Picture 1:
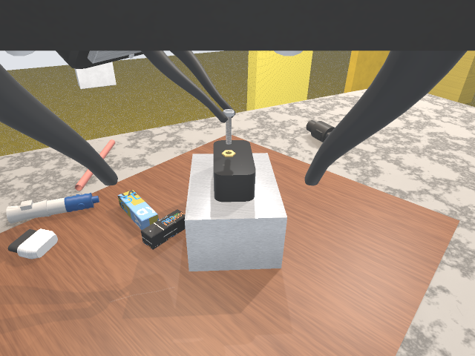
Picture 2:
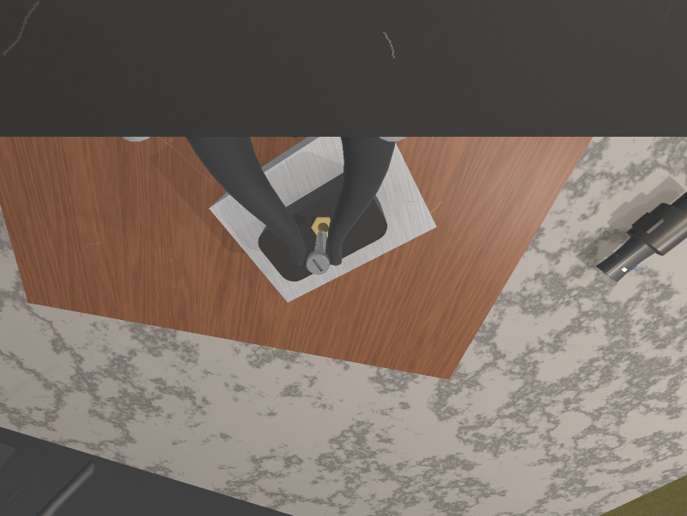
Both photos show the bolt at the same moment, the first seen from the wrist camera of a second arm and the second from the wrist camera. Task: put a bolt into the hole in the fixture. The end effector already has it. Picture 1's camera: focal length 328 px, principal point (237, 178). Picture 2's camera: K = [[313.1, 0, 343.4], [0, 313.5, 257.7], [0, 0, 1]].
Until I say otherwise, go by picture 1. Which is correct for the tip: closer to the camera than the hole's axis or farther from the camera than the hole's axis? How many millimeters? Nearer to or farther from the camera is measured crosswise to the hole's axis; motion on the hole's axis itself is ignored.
0.0 mm

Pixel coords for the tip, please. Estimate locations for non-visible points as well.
(228, 143)

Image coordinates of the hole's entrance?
(228, 152)

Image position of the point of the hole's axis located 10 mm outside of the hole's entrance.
(228, 142)

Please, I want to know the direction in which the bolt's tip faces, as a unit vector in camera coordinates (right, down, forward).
[-0.01, 0.85, 0.52]

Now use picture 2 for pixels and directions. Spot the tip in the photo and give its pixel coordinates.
(322, 235)

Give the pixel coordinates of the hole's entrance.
(323, 227)

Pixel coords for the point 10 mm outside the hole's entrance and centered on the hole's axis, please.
(321, 236)

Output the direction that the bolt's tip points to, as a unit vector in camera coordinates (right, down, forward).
[0.00, -0.48, 0.88]

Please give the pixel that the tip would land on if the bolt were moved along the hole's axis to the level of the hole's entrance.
(323, 227)

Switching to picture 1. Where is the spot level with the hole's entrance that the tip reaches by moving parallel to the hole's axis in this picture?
(228, 152)

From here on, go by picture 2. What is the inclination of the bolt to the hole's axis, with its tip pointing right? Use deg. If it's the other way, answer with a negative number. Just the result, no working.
0
